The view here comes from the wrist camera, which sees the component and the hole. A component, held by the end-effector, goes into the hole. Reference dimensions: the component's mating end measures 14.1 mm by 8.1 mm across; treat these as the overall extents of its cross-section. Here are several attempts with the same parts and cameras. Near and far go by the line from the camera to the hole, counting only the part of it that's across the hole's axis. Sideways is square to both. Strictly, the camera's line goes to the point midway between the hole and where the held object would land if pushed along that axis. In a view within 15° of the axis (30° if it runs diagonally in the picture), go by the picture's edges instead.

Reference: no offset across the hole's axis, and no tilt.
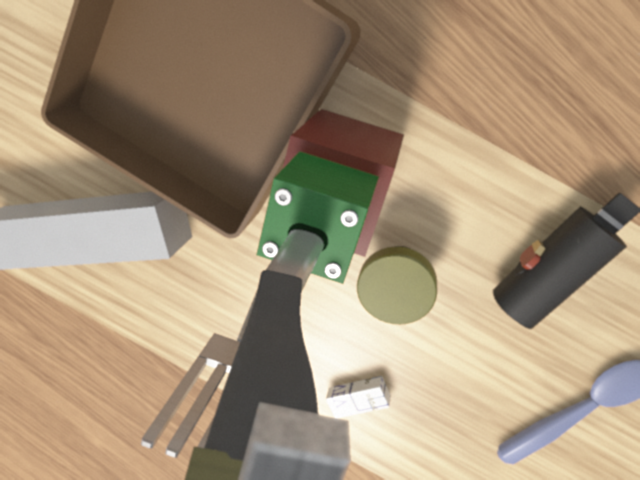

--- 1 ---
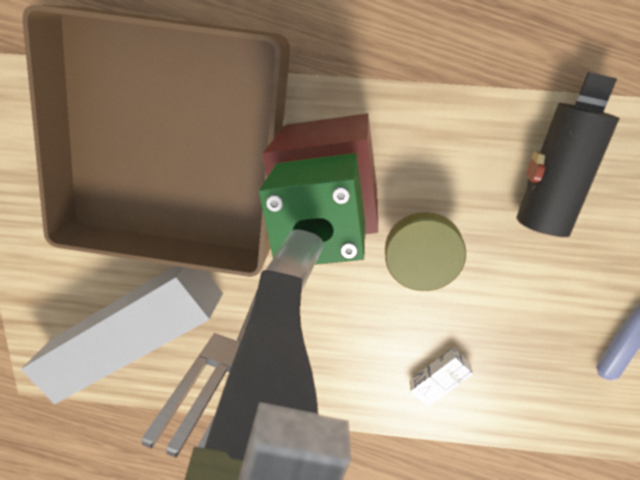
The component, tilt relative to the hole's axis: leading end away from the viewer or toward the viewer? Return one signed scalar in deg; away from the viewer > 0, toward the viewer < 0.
-2
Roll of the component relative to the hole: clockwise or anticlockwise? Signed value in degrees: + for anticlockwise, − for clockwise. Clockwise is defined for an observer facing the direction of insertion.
-24
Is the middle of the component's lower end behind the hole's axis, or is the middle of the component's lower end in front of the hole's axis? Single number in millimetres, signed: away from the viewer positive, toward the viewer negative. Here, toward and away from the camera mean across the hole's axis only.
1
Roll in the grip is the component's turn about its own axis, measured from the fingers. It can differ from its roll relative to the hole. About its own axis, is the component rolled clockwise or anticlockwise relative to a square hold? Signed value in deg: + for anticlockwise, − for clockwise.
0
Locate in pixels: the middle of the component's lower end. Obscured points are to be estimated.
(307, 237)
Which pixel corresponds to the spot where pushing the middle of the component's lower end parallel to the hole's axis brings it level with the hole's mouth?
(309, 232)
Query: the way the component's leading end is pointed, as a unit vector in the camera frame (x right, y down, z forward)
[0.20, -0.40, 0.89]
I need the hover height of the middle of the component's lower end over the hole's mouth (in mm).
5

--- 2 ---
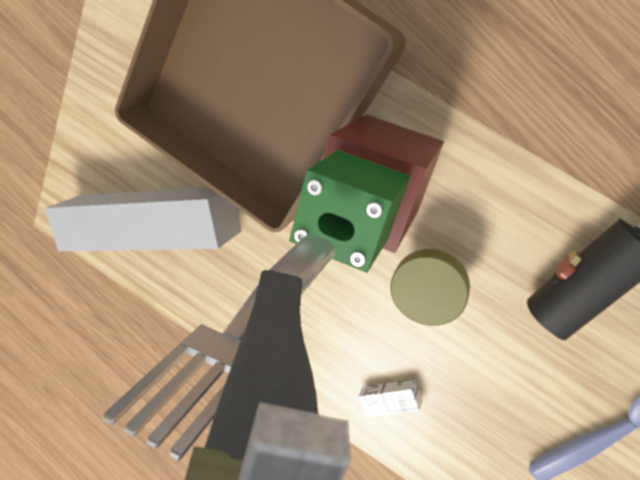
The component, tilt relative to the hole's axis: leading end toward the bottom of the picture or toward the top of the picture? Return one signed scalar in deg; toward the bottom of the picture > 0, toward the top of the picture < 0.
0
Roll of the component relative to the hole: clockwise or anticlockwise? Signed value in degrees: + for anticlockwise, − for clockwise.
0
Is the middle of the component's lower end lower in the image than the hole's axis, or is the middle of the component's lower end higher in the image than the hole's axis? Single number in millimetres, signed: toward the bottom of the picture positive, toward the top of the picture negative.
0
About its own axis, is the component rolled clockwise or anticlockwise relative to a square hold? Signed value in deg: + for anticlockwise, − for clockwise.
0
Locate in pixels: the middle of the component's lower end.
(321, 243)
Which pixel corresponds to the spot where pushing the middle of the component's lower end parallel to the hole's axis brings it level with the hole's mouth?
(335, 227)
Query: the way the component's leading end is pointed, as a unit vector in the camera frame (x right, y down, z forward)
[0.33, -0.35, 0.88]
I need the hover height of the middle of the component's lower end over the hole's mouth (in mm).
18

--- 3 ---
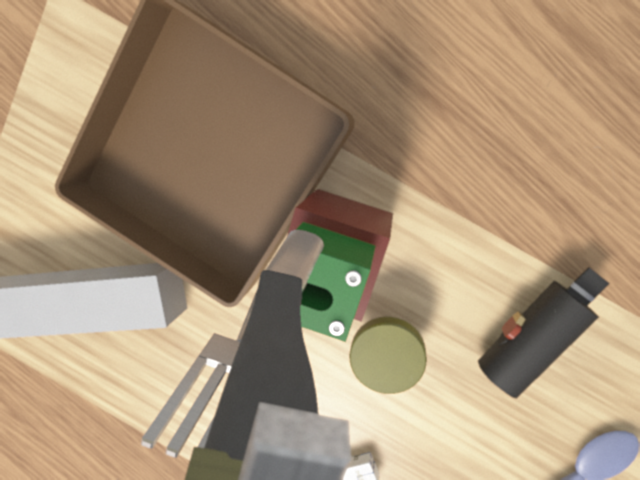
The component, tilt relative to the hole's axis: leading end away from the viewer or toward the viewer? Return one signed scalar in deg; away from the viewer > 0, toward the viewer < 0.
-10
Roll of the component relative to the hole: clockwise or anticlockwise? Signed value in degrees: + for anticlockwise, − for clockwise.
0
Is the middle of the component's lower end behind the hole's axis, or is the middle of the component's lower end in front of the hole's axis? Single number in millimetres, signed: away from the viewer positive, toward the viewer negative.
-24
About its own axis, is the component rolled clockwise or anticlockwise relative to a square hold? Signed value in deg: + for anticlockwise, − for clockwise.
0
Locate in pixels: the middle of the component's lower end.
(307, 237)
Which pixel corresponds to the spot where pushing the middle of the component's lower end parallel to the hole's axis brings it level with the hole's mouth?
(312, 232)
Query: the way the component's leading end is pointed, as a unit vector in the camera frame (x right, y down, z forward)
[0.20, -0.40, 0.89]
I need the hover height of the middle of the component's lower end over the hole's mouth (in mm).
10

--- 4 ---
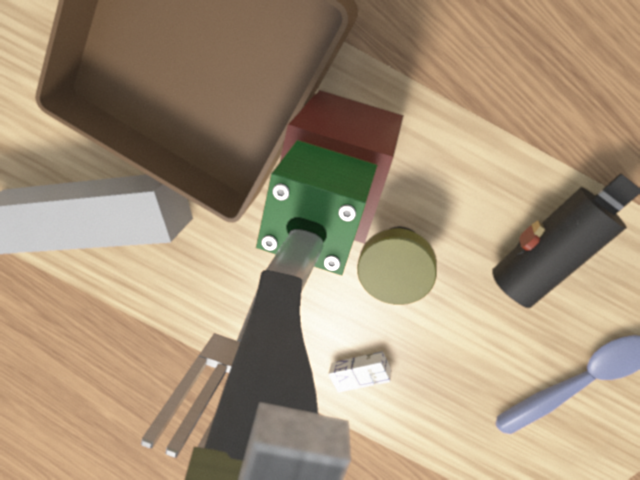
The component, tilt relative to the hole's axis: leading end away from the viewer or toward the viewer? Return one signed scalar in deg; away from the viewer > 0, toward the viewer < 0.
4
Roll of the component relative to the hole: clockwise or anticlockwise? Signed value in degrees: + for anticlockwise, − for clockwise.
0
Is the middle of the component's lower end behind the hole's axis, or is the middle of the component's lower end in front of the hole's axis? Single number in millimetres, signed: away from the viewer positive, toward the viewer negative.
1
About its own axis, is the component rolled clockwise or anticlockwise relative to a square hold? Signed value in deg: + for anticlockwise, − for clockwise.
0
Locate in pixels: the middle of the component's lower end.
(307, 237)
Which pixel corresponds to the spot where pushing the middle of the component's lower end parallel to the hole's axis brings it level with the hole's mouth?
(308, 235)
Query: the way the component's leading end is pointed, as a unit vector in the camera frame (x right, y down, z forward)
[0.20, -0.40, 0.89]
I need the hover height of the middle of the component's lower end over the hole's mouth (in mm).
2

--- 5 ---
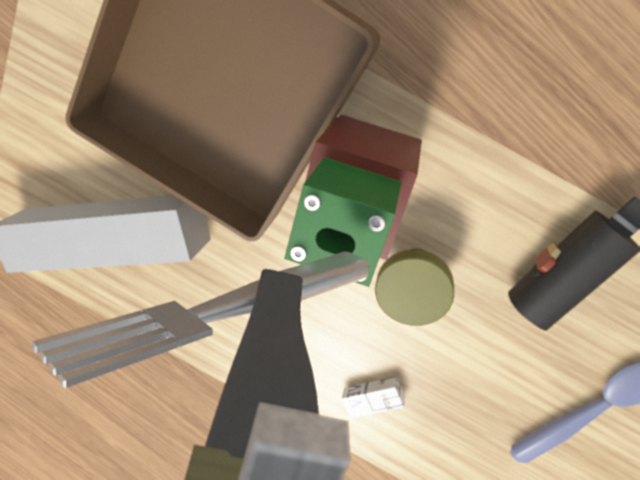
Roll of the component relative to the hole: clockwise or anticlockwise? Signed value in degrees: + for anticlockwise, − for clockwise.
10
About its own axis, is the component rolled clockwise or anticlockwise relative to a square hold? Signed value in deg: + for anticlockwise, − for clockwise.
10
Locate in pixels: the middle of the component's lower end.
(360, 263)
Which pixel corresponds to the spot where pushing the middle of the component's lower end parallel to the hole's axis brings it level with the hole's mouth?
(364, 248)
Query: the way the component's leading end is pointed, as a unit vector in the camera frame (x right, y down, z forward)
[0.69, -0.17, 0.71]
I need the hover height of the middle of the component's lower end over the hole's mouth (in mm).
13

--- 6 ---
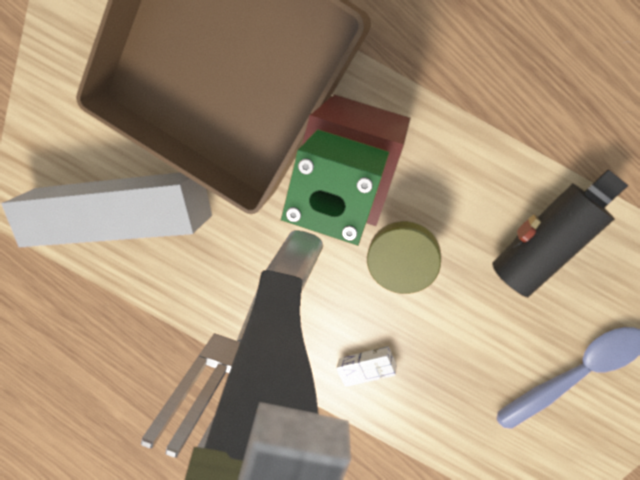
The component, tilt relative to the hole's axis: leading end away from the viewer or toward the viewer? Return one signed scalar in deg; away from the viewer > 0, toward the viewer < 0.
0
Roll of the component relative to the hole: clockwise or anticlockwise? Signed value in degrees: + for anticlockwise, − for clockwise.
0
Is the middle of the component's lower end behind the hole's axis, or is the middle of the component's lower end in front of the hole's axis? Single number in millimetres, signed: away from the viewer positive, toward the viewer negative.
4
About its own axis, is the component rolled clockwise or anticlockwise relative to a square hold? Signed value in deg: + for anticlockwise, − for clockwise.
0
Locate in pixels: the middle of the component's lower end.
(307, 237)
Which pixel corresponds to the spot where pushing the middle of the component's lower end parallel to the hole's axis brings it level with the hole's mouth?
(323, 210)
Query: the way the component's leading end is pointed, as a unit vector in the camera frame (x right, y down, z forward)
[0.20, -0.40, 0.89]
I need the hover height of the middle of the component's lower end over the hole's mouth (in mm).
30

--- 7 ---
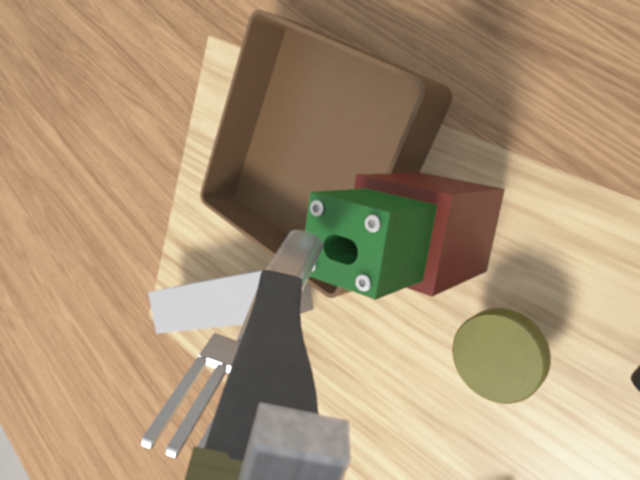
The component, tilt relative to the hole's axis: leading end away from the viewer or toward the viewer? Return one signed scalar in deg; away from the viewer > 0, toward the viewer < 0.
20
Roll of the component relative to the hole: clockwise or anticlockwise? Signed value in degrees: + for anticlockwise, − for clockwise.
-12
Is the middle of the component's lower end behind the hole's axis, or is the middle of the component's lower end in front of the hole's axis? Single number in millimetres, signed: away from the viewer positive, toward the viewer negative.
8
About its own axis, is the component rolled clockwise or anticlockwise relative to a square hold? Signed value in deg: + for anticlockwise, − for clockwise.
0
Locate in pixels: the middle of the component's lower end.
(307, 237)
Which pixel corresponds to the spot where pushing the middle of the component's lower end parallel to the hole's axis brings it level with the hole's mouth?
(320, 235)
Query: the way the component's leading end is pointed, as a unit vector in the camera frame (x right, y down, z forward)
[0.20, -0.40, 0.89]
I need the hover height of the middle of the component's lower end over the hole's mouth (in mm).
8
